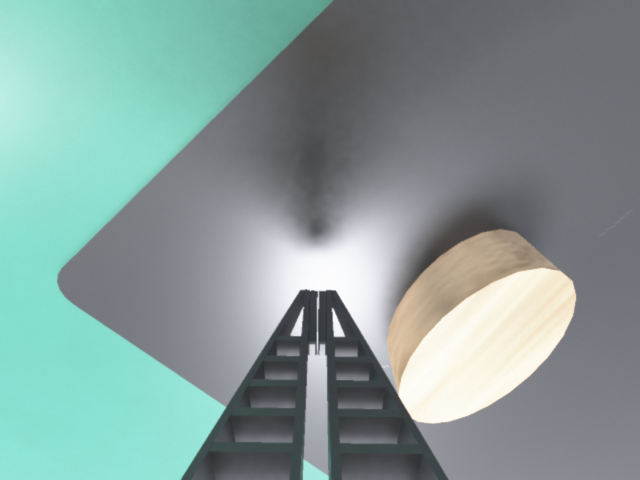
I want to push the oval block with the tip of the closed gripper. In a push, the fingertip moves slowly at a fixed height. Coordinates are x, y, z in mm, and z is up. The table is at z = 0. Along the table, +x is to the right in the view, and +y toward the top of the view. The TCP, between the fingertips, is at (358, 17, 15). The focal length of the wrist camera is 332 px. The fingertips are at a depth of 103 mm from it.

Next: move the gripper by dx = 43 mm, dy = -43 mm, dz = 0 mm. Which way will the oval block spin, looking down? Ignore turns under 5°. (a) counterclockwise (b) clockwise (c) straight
a

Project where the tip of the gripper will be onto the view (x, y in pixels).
(435, 388)

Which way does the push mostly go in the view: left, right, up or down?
right
